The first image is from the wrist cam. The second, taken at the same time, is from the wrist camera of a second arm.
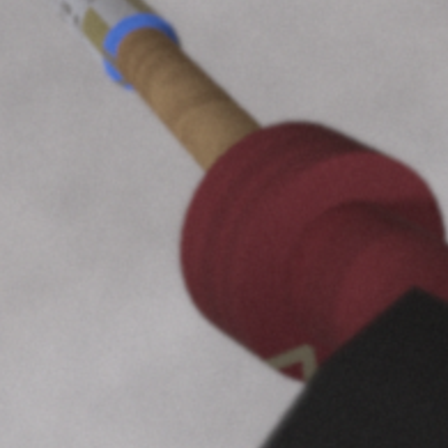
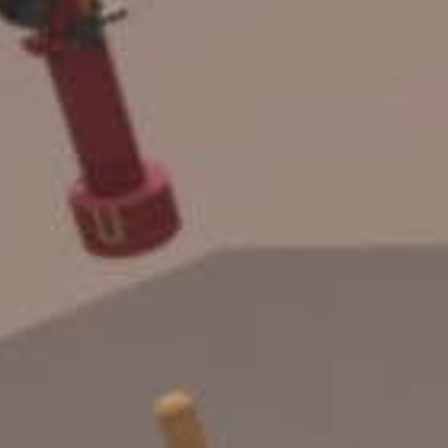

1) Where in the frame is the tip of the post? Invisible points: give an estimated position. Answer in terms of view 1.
[260, 177]
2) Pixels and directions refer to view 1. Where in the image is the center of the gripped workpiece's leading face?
[280, 231]
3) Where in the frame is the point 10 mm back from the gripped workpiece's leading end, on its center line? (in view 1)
[355, 275]
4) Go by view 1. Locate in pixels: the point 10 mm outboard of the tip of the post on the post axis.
[292, 210]
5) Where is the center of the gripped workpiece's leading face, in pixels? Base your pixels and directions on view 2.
[132, 234]
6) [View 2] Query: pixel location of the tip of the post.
[170, 399]
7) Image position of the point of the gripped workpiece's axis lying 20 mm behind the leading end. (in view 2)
[96, 117]
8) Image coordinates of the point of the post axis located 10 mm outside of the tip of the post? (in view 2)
[151, 342]
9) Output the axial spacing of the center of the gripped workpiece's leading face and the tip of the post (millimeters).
26.2
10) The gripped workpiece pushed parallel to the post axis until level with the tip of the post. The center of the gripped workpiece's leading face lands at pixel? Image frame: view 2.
[182, 384]
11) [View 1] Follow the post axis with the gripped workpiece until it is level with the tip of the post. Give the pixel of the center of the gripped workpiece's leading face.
[197, 138]
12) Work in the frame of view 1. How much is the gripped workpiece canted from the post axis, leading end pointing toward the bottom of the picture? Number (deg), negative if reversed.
-2
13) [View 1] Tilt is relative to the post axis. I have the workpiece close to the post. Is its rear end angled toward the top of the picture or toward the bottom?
Bottom
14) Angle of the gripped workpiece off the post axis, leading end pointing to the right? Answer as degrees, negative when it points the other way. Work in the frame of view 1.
-15
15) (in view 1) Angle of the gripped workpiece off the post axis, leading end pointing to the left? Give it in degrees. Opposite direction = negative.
+15
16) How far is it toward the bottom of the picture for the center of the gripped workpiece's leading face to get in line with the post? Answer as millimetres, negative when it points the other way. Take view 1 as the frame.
+3.9
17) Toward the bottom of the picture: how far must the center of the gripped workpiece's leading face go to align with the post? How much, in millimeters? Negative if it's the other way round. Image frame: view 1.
+3.9
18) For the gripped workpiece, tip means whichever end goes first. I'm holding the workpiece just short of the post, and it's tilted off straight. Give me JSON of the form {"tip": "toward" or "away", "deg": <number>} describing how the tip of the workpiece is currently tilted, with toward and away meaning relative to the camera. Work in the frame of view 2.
{"tip": "away", "deg": 15}
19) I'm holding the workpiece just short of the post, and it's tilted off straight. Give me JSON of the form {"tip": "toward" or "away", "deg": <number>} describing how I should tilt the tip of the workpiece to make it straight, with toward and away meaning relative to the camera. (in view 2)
{"tip": "toward", "deg": 15}
